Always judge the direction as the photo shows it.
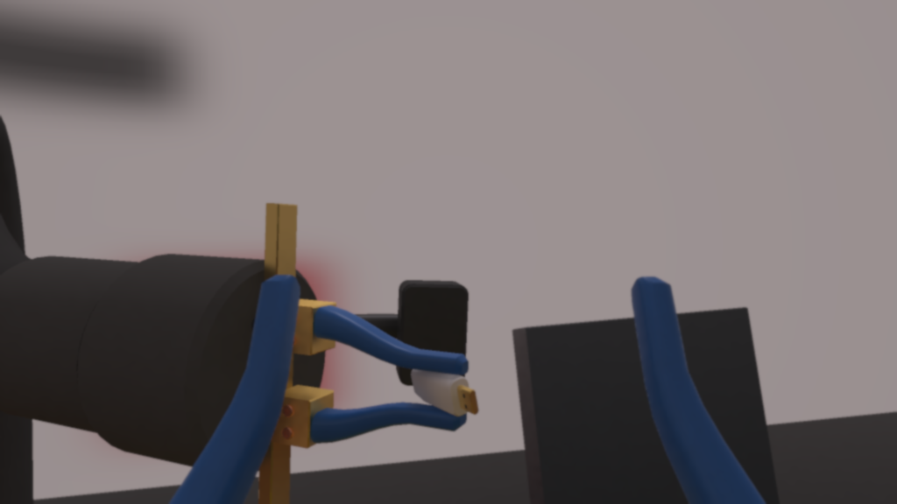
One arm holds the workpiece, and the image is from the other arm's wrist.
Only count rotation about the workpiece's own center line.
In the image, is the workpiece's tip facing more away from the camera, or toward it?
toward

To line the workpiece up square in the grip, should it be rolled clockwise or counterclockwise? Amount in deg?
clockwise, 15°
